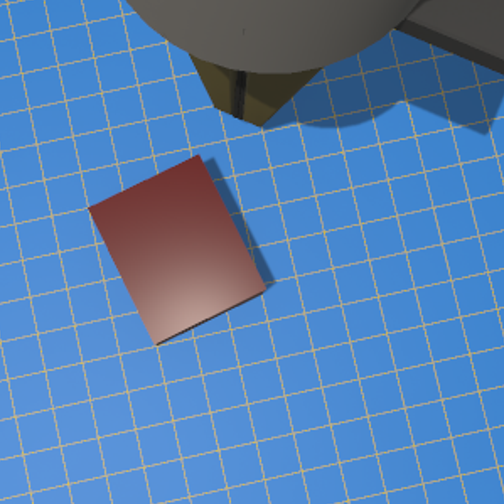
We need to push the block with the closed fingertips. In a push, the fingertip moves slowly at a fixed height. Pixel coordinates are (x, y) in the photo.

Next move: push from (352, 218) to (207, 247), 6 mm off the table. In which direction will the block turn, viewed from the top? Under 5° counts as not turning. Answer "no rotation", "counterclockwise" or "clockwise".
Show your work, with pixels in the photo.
In the photo, it goes mostly left.
The center of mass is at (178, 252).
The push's line passes through the center of mass.
Pushing left, through the center of mass, slides it with almost no turn.
Answer: no rotation
